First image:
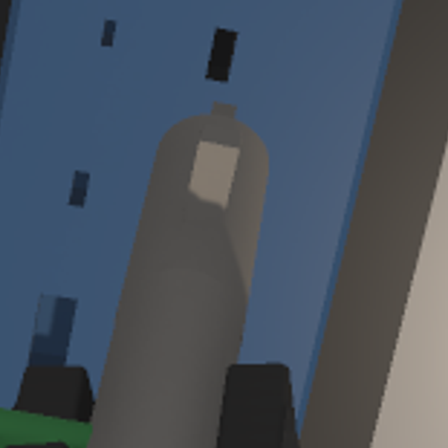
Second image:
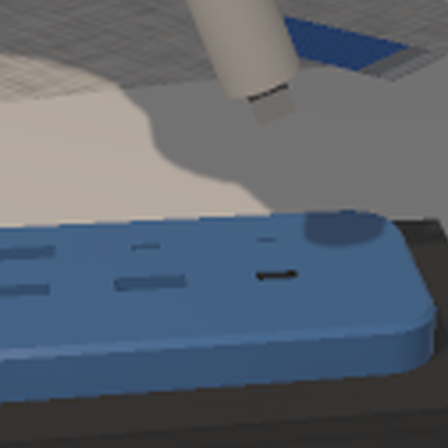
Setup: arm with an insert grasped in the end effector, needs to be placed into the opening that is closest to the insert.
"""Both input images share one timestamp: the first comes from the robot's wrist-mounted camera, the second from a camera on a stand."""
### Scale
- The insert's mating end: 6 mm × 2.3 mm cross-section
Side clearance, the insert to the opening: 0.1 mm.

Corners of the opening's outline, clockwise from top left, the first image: (215, 27), (238, 31), (227, 83), (205, 78)
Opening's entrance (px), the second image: (277, 275)
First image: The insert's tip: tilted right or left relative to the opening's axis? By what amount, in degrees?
Right, 6°
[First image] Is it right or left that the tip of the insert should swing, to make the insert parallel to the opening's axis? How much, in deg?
Left, 6°
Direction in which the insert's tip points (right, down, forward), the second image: [0.31, 0.87, 0.40]
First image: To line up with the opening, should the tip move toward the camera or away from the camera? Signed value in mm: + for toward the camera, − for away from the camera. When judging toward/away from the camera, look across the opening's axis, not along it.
+0.1
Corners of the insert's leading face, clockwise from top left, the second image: (257, 121), (295, 106), (297, 111), (259, 126)
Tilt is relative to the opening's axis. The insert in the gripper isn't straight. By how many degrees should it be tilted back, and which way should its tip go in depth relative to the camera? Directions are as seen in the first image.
20°, tip away from the camera
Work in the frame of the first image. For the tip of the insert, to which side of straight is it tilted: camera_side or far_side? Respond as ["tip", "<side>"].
["tip", "camera_side"]
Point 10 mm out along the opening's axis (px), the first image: (221, 79)
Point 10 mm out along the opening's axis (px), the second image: (277, 216)
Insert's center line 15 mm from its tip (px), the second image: (241, 25)
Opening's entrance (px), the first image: (221, 55)
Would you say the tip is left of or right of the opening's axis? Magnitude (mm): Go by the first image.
0.0 mm
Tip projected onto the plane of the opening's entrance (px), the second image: (276, 275)
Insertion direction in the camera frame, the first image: [-0.14, -0.30, 0.94]
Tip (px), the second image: (277, 116)
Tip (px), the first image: (220, 125)
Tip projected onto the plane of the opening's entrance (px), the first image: (221, 56)
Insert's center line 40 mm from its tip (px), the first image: (160, 423)
